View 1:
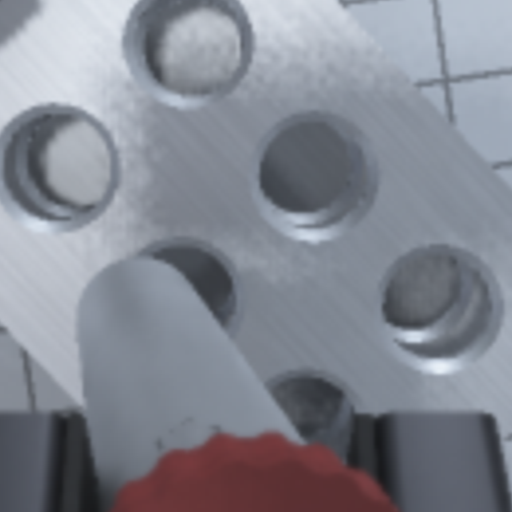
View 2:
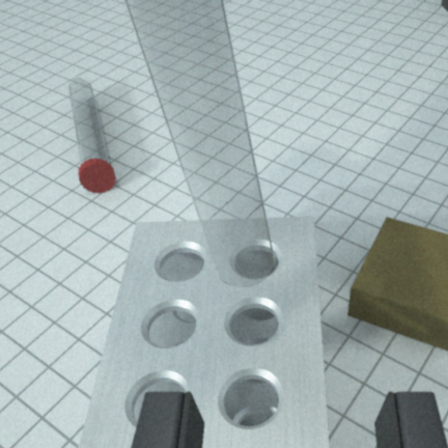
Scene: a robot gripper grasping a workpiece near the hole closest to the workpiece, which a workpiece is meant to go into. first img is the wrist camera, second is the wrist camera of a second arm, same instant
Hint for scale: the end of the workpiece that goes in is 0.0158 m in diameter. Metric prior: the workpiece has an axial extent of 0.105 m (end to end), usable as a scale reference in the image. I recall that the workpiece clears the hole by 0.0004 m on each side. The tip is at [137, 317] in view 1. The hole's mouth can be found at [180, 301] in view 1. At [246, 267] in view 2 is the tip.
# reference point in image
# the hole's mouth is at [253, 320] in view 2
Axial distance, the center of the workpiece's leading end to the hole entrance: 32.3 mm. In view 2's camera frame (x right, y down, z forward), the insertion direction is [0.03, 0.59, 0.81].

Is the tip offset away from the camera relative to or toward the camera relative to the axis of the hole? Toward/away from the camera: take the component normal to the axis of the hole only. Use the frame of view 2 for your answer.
toward

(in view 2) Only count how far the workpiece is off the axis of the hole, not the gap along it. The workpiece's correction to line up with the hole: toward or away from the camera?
Away

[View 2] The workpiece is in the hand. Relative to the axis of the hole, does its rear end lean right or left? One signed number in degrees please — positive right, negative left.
-4

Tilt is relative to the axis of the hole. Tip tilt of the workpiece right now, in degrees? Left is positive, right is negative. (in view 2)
-4°

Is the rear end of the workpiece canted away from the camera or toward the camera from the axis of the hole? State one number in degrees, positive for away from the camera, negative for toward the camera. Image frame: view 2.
5

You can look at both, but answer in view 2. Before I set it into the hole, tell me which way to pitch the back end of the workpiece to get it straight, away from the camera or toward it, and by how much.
Toward the camera by 5°

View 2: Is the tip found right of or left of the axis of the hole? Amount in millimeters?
0.5 mm right

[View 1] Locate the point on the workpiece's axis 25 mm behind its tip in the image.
[152, 355]

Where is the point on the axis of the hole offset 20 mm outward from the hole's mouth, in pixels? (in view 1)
[176, 323]

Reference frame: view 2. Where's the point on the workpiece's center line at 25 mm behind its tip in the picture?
[225, 188]

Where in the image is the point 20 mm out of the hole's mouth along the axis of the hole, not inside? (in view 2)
[247, 282]

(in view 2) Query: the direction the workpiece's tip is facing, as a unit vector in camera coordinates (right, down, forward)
[0.12, 0.65, 0.75]

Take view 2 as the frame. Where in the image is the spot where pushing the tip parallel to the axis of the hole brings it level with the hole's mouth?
[257, 333]

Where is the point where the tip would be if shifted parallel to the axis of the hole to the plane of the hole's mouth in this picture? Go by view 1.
[150, 282]
